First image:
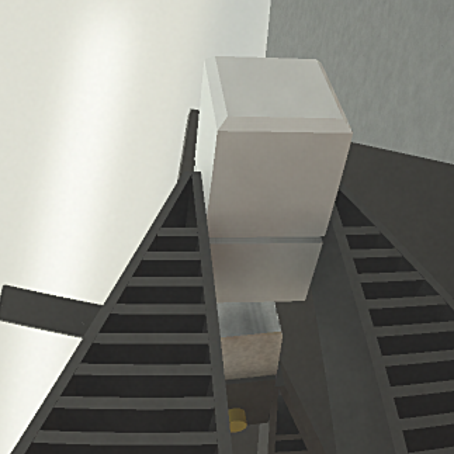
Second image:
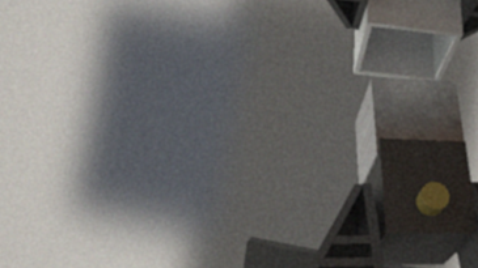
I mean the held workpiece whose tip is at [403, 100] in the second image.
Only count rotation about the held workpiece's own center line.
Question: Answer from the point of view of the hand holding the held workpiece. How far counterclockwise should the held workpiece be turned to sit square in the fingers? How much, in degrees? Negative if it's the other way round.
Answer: 5

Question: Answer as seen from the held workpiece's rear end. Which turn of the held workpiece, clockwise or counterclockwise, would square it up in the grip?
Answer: Counterclockwise

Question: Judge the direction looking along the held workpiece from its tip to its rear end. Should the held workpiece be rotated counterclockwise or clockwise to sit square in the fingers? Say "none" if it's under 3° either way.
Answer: Clockwise
